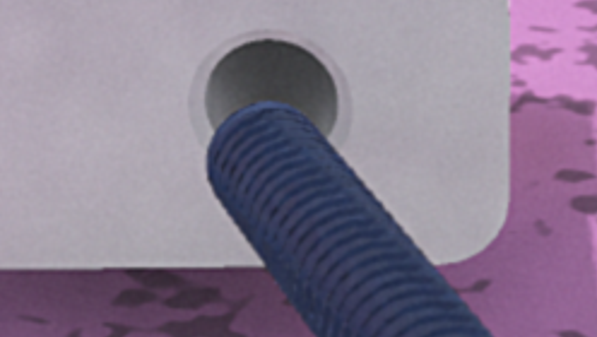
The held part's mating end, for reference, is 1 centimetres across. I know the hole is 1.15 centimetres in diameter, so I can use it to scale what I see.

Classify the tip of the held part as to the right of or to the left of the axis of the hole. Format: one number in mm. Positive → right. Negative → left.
0.0
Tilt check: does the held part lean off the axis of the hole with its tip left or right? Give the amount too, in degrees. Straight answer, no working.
Left, 21°
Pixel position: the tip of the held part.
[261, 156]
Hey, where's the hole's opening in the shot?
[270, 108]
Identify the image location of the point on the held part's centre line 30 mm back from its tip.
[391, 322]
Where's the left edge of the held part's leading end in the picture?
[205, 152]
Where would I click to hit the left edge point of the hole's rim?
[204, 95]
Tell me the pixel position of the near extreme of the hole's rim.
[282, 45]
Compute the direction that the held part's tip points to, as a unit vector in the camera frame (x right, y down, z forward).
[-0.37, -0.49, 0.79]
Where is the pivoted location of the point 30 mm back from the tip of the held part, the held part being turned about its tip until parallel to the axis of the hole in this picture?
[229, 330]
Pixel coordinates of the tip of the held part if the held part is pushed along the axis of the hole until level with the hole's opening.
[270, 108]
